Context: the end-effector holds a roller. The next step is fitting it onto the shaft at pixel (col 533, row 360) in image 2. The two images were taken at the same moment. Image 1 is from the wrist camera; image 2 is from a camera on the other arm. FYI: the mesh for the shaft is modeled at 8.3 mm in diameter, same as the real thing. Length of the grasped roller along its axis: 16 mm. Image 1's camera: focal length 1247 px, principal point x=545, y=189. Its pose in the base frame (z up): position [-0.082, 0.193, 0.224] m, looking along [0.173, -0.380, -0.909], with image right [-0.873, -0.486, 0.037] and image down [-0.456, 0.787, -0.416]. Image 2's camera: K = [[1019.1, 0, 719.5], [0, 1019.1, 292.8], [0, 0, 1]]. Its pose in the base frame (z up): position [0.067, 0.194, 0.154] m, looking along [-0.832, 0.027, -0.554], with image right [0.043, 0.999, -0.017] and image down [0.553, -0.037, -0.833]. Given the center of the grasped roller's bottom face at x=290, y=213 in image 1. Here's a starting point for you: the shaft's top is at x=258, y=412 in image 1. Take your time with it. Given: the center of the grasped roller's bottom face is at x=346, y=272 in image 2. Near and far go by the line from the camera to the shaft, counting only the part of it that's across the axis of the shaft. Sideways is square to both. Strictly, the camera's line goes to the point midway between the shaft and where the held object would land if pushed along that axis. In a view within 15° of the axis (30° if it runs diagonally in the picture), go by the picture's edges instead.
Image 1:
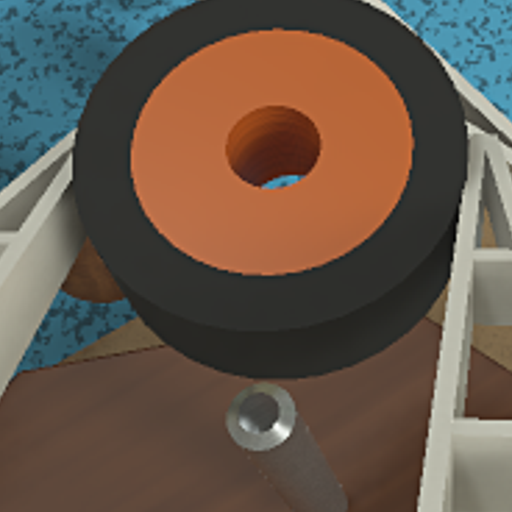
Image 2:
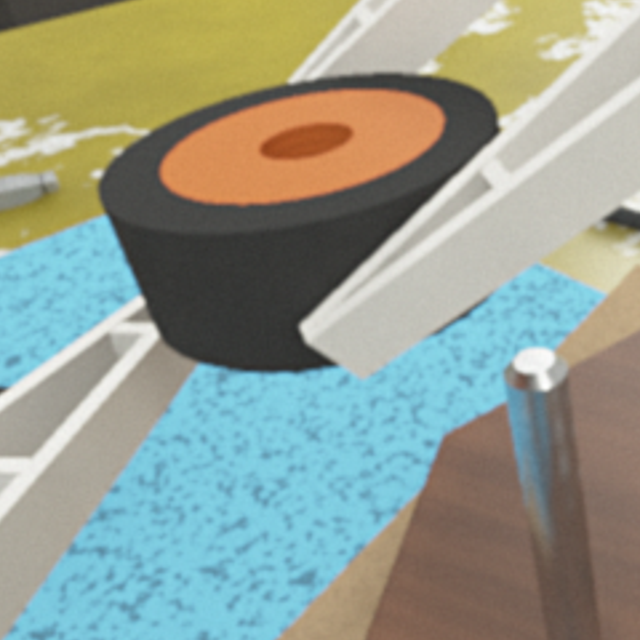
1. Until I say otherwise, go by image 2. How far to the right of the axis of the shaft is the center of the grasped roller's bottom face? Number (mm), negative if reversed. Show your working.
Leading end at x=346, y=272, shaft at x=533, y=360
Gap along the axis ≈ 17.3 mm
Pushed straight on, it lands at x=377, y=390
Its miss has a component of 159.3 px to the left
Scale that way ≈ 8.25 px/mm
Offset = 159.3 / 8.25 = 19.3 mm
Answer: -19.3
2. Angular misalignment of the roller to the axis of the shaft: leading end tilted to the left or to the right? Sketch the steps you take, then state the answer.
Leading end at x=346, y=272
10 mm back along its center line: x=322, y=193
If it were straight, that would be at x=326, y=194
The difference has a component of 3.4 px to the left
At about 9.77 px/mm, that's 3.4 / 9.77 = 0.3 mm
Its top leans asin(0.3 / 10) = 2° that way, so its leading end points to the right
Answer: right
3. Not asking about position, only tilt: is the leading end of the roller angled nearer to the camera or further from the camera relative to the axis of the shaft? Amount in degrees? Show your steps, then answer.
Leading end at x=346, y=272
10 mm back along its center line: x=322, y=193
If it were straight, that would be at x=326, y=194
The difference has a component of 1.3 px further from the camera
At about 4.08 px/mm, that's 1.3 / 4.08 = 0.3 mm
Its top leans asin(0.3 / 10) = 2° that way, so its leading end points nearer to the camera
Answer: nearer, 2°
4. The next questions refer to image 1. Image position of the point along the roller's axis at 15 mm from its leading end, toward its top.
x=275, y=152
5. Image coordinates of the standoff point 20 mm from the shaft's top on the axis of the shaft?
x=226, y=365
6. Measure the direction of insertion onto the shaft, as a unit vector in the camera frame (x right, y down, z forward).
[-0.04, 0.42, 0.91]
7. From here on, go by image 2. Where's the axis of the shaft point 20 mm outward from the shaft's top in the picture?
x=513, y=224
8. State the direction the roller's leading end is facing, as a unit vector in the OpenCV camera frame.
[0.06, 0.84, 0.54]
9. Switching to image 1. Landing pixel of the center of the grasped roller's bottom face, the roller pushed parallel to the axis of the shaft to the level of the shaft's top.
x=311, y=267
